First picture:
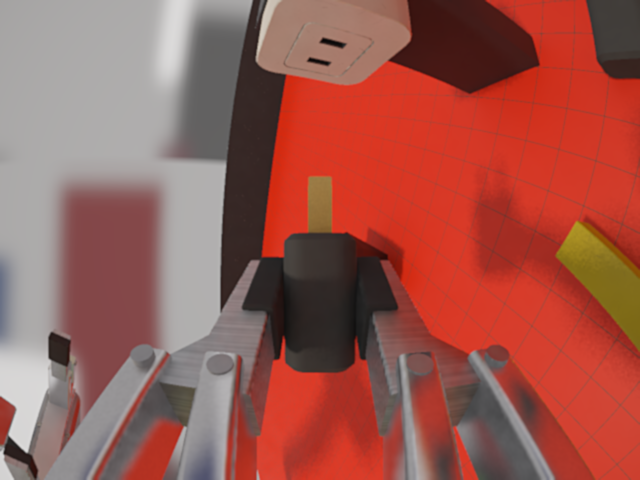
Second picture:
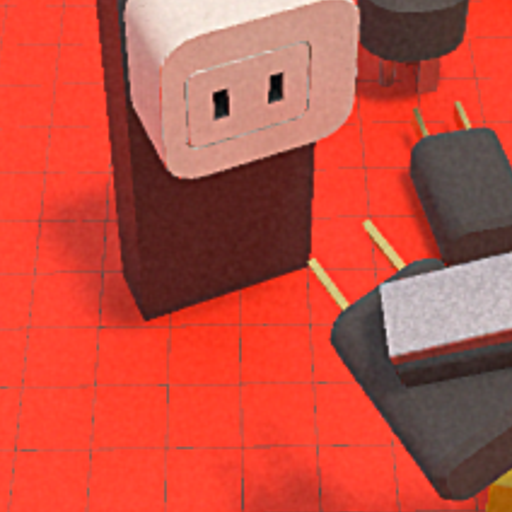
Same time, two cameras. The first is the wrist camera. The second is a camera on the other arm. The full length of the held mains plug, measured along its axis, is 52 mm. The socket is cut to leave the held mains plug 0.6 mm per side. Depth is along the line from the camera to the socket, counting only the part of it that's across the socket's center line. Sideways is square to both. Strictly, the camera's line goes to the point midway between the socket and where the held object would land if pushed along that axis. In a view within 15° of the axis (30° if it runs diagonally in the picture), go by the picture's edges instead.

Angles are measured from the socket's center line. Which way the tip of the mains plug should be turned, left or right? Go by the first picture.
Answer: It should be turned to the right.
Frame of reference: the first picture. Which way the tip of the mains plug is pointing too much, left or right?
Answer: It points too much to the left.
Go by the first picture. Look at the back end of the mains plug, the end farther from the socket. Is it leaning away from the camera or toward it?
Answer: Toward it
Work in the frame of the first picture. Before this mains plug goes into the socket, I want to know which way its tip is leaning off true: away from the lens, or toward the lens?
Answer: Away from the lens
